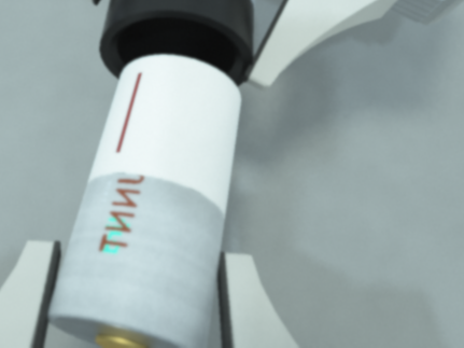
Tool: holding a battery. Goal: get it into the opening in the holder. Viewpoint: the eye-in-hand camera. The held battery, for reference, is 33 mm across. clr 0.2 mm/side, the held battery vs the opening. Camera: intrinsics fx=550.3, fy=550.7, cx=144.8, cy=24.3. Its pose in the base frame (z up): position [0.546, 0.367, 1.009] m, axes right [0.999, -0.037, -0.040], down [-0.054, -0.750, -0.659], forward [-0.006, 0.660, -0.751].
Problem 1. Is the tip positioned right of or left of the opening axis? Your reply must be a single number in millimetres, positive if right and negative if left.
2

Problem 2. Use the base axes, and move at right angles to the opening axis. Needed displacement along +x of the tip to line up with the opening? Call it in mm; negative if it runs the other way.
-2

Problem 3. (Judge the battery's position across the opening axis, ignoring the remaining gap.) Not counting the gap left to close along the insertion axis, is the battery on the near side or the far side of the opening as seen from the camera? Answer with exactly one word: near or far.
far

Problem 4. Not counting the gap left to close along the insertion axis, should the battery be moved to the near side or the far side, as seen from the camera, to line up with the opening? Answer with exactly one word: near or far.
near

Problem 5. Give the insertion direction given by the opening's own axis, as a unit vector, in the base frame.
[0.18, 0.98, 0.05]

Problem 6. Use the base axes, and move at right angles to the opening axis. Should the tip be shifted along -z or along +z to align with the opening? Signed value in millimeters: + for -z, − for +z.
-2

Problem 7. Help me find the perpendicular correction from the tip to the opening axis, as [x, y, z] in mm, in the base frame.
[-2.3, 0.3, 1.9]

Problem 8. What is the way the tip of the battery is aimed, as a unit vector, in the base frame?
[0.26, 0.96, 0.03]

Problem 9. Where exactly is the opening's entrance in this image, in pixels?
(174, 59)

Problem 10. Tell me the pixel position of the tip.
(179, 91)

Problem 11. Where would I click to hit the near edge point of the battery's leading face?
(184, 56)

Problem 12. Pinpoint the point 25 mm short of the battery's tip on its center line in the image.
(160, 177)

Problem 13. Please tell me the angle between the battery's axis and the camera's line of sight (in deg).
58

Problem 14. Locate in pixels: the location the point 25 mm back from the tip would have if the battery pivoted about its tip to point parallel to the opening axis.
(169, 179)

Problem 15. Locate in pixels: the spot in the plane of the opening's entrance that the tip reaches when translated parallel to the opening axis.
(182, 64)

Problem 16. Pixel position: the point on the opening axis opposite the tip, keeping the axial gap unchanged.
(171, 86)

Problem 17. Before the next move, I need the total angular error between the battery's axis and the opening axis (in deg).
5

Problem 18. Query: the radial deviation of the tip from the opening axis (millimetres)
3
